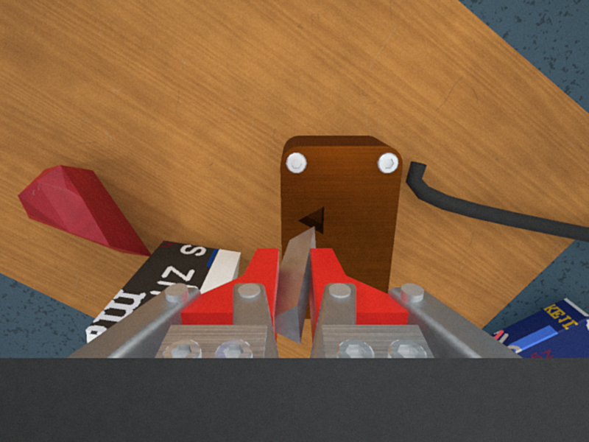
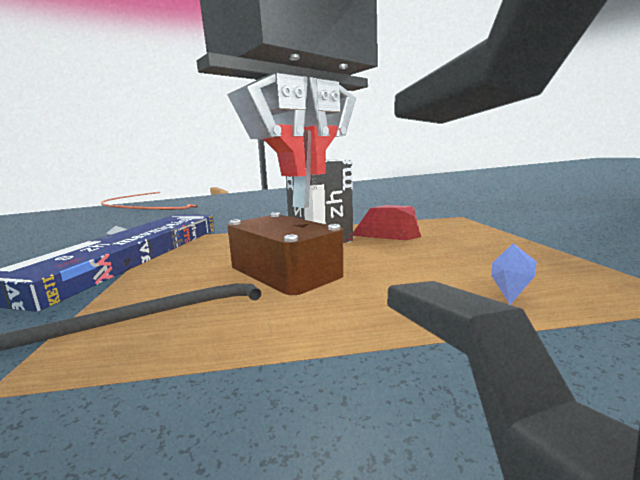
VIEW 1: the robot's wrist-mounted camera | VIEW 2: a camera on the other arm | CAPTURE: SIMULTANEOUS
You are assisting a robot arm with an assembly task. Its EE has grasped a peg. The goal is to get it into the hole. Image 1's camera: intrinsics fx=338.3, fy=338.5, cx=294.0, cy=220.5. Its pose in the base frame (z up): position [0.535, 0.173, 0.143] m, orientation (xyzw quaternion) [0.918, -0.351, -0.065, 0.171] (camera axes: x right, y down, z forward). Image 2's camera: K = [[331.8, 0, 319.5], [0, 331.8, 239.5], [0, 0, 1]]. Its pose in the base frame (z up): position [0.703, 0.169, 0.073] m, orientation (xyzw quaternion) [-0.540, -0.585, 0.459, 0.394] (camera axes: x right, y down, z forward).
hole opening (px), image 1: (315, 220)
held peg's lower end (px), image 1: (306, 240)
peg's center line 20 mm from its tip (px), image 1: (299, 269)
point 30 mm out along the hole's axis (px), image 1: (321, 259)
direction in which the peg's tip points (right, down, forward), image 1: [0.14, -0.36, 0.92]
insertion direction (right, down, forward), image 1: [0.00, -0.36, 0.93]
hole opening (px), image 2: (301, 225)
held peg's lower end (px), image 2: (301, 207)
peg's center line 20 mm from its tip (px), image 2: (303, 173)
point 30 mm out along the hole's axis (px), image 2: (298, 175)
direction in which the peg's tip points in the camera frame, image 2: [-0.06, 0.98, 0.18]
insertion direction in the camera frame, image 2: [0.04, 0.96, 0.27]
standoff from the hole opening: 10.3 mm
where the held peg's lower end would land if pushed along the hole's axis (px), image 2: (302, 223)
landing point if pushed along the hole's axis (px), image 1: (305, 228)

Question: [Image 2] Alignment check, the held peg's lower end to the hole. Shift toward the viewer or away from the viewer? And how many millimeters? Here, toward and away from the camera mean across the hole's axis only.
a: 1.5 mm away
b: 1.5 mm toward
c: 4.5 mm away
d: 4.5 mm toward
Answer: d

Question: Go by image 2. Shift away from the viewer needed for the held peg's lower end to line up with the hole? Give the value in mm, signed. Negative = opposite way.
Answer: -4.5

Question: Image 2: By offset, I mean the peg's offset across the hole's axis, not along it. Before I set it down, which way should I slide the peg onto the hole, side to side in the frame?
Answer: Left

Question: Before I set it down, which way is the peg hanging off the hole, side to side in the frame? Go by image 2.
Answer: Right

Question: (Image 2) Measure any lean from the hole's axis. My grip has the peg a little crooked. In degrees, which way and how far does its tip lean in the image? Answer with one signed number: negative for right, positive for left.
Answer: 6°

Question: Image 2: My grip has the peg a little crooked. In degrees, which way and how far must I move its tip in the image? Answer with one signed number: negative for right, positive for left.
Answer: -6°

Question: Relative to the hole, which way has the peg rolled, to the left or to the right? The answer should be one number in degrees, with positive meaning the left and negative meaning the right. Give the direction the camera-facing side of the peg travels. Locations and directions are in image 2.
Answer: -4

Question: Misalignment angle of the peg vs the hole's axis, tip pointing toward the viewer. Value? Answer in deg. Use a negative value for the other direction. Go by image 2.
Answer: +5

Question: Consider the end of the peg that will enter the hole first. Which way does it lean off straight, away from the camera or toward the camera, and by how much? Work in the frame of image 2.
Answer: Toward the camera, 5°

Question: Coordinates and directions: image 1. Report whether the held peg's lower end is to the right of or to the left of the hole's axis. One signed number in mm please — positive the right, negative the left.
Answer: -3.7

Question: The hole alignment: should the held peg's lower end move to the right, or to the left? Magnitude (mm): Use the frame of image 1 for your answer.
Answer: right, 3.7 mm
